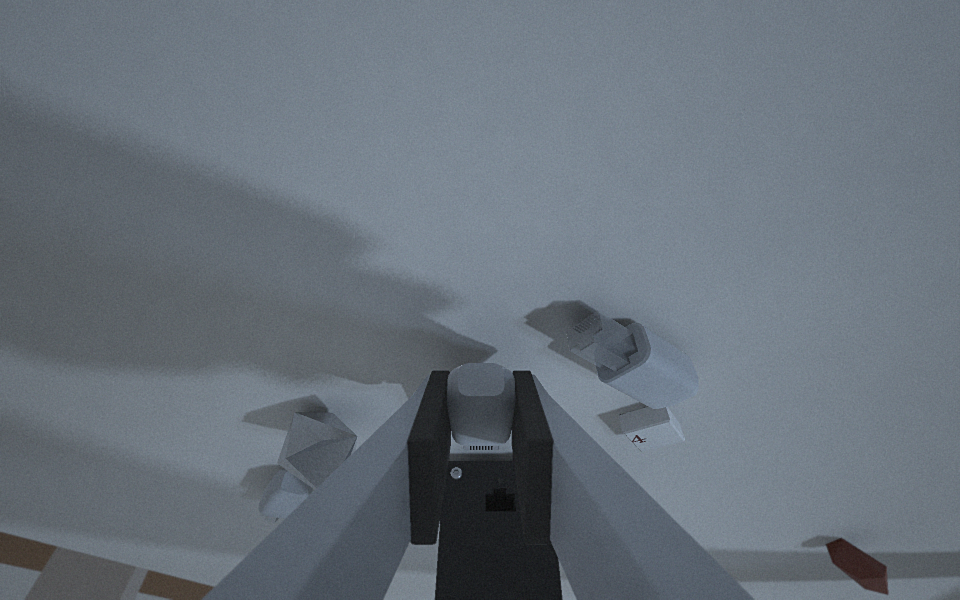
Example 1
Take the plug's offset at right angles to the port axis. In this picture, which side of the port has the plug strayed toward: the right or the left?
It has strayed toward the left.

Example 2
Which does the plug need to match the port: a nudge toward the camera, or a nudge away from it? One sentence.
It needs a nudge toward the camera.

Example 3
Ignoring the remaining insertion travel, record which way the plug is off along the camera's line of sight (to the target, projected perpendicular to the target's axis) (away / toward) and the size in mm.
Away, 6 mm

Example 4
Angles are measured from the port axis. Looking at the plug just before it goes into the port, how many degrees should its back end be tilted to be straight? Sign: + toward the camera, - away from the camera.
-6.4°
